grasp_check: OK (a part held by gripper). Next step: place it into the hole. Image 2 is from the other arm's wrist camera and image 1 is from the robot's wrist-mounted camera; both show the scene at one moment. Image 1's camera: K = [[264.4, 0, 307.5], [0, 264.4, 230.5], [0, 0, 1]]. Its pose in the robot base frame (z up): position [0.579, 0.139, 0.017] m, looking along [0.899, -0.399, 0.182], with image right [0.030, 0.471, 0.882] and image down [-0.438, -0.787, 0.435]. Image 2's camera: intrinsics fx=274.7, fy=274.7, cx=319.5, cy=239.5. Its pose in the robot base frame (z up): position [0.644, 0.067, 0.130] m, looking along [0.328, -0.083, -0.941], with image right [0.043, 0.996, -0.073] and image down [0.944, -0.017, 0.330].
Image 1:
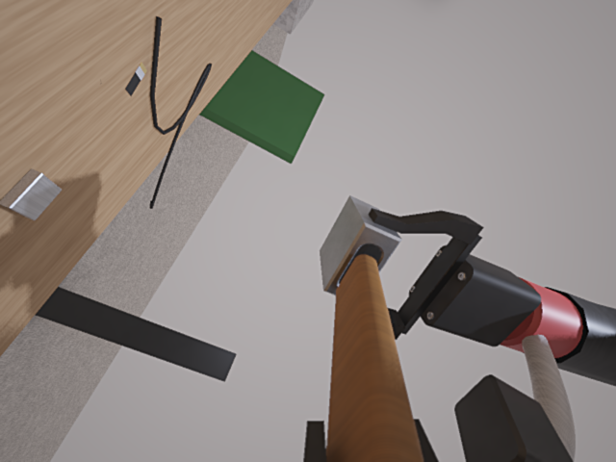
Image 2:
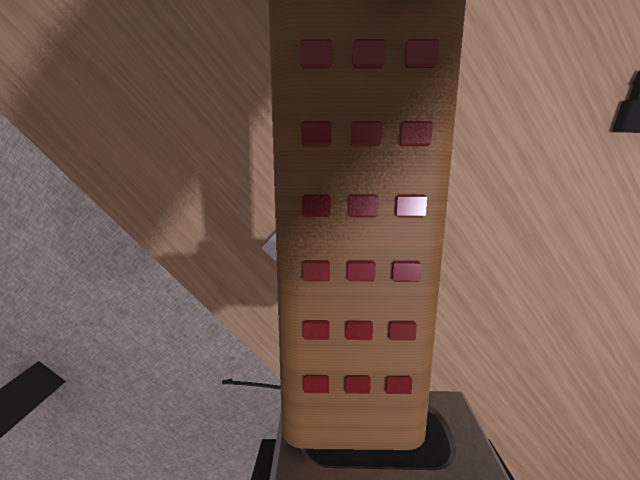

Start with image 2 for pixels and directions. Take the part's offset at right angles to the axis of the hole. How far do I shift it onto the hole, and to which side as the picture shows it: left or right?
5 mm to the right

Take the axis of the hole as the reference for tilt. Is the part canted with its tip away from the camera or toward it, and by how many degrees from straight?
Tip toward the camera, 8.7°

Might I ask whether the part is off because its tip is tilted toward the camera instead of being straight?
Yes

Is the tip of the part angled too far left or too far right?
Too far right

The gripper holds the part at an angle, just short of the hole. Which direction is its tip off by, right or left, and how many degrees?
Right, 1.9 degrees

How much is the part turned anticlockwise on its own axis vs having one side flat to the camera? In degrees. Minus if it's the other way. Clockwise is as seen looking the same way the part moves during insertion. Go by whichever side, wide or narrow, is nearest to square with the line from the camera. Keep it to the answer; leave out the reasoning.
7.3

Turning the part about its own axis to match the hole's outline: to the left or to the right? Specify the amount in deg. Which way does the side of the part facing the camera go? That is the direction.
0.4° left

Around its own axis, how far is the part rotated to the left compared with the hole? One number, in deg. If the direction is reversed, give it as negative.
-0.4
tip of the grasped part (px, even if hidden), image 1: [355, 277]
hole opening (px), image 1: [360, 269]
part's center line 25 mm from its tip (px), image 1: [357, 303]
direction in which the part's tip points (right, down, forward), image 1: [0.13, -0.35, 0.93]
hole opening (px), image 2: [374, 430]
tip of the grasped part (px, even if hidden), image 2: [351, 426]
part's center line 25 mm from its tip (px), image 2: [354, 330]
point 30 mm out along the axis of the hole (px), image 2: [385, 326]
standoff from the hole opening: 1 mm
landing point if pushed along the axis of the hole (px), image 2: [351, 429]
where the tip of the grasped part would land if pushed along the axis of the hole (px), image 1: [355, 276]

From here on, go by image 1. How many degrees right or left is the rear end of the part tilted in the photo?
6.4° left.

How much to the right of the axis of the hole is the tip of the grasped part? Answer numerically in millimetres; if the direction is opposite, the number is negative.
-4
